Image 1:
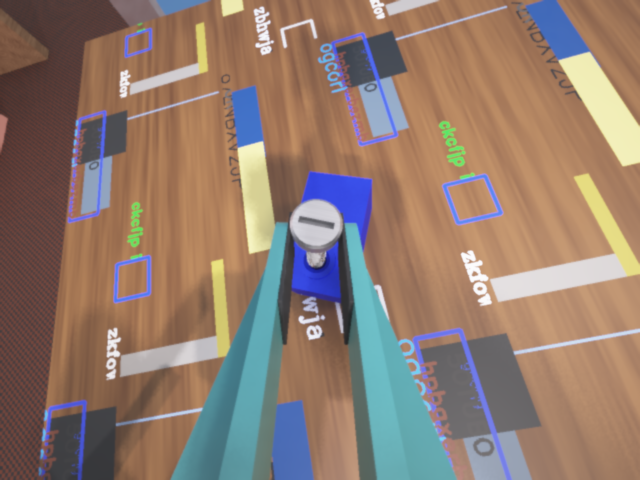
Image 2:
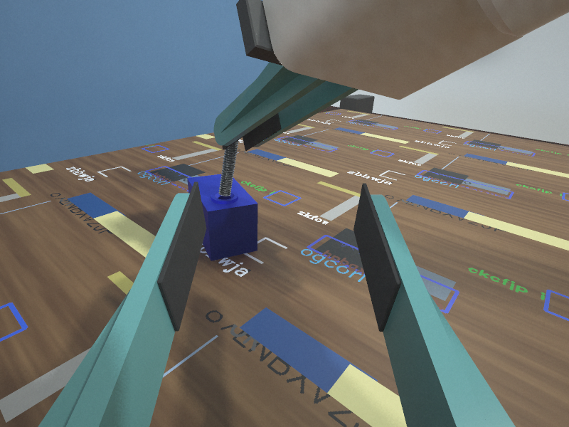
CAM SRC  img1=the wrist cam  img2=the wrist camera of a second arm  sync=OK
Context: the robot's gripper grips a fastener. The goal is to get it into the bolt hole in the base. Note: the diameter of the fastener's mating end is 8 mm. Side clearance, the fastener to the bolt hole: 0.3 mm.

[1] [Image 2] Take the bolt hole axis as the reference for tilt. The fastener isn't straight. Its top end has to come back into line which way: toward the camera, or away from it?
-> toward
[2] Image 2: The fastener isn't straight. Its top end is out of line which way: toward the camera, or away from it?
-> away
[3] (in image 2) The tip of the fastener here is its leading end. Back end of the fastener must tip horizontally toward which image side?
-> Left
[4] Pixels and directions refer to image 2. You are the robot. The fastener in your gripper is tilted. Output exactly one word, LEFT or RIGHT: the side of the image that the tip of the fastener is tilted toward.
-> LEFT
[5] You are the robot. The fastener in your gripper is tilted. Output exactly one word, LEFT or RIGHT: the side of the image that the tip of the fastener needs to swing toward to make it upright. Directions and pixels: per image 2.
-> RIGHT
